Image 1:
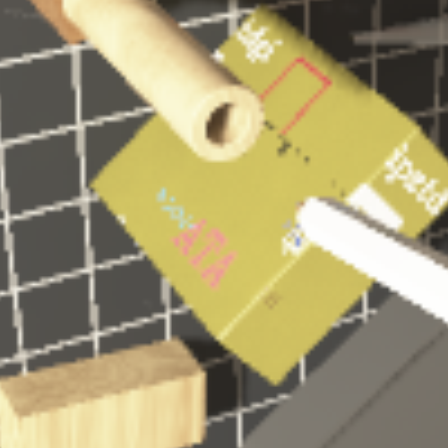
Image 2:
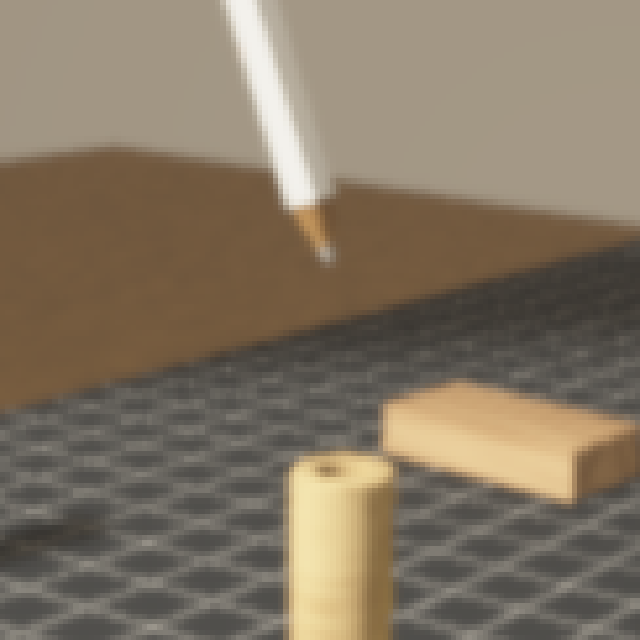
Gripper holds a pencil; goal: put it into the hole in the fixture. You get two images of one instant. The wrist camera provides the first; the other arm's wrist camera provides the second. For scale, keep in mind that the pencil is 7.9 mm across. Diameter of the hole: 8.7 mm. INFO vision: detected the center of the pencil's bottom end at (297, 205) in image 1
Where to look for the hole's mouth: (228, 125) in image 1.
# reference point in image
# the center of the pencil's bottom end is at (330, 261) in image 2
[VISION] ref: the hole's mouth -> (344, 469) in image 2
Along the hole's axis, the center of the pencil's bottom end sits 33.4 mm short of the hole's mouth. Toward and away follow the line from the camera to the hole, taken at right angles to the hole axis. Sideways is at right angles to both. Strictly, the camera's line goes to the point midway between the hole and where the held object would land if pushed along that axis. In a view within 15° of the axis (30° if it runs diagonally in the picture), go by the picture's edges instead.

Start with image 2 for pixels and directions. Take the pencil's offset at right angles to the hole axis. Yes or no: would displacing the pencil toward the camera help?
No

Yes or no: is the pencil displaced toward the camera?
Yes

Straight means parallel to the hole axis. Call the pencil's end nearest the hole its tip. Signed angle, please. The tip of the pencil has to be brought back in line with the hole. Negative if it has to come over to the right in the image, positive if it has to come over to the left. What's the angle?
17°

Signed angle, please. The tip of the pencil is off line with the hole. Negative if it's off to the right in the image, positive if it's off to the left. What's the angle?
-17°

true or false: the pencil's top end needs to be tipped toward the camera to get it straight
true

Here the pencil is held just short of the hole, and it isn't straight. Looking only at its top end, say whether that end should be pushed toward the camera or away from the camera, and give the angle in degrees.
Toward the camera, 7°
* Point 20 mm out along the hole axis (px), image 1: (276, 172)
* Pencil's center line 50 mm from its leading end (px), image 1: (425, 276)
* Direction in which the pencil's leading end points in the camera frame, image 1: [-0.45, -0.19, 0.87]
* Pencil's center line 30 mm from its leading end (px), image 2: (272, 70)
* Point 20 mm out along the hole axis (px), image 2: (346, 344)
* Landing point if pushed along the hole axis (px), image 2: (326, 472)
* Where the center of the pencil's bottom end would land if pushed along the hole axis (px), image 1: (214, 123)

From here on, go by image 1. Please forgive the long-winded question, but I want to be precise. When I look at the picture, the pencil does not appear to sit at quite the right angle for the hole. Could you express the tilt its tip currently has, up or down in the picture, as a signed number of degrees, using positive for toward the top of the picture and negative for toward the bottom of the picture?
-6°

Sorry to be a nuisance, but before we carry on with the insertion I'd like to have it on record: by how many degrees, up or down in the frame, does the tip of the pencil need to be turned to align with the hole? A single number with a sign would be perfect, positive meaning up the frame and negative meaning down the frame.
+6°
